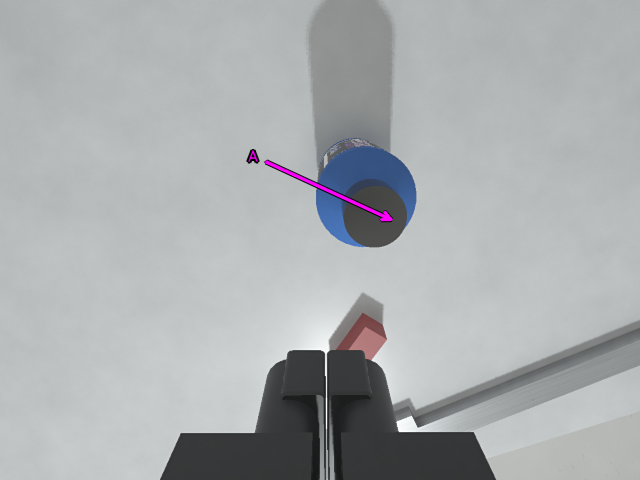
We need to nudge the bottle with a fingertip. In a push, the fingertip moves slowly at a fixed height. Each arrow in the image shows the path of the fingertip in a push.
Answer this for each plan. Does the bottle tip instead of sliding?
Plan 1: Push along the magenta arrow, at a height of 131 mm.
Yes.
